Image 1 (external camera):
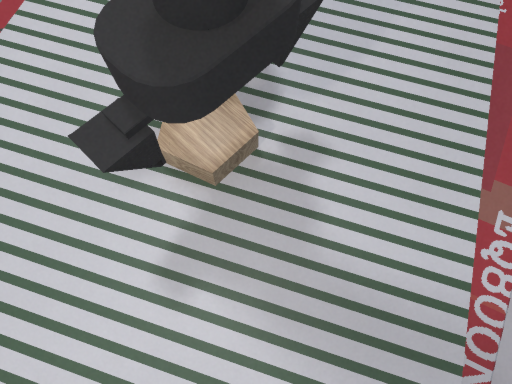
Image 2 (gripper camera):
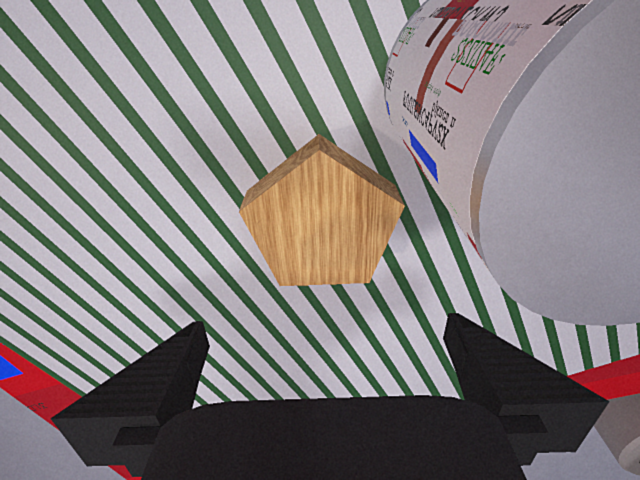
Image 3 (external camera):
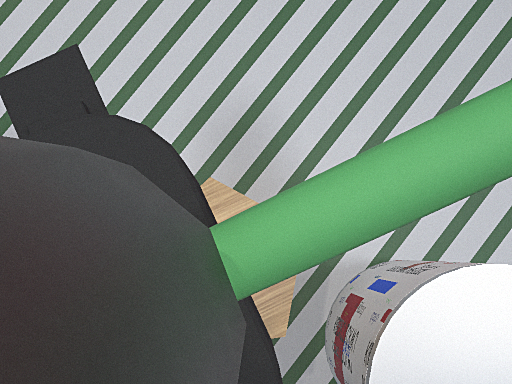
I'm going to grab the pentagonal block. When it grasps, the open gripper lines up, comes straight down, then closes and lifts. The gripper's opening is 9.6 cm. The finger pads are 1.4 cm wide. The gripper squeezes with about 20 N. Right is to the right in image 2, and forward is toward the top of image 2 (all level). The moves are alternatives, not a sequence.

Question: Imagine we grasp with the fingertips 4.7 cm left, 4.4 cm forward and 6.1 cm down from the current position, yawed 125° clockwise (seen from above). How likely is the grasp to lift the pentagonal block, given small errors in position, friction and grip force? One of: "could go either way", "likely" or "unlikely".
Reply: unlikely

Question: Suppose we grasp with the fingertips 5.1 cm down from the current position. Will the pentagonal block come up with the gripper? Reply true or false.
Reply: true

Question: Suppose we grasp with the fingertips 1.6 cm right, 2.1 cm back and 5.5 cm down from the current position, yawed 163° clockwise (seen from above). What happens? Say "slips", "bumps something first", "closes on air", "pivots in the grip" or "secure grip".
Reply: slips

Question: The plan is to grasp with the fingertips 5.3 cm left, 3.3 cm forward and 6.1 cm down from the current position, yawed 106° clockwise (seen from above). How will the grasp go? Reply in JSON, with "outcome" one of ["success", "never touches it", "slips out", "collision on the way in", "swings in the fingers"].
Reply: {"outcome": "never touches it"}

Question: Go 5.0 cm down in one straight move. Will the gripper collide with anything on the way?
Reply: No

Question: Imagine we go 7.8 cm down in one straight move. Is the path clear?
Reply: No

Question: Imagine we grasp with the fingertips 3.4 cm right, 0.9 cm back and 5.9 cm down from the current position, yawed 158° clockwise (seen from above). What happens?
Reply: A finger catches its edge, and pushes it aside.

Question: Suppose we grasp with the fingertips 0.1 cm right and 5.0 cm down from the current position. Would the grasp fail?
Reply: No

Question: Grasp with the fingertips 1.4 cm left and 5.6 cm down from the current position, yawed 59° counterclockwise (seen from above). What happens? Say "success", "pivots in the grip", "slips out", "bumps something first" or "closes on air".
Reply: bumps something first

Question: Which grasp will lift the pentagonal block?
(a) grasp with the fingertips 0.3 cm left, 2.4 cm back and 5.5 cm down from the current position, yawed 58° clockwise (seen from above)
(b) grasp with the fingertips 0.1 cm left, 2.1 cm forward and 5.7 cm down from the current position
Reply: (b)
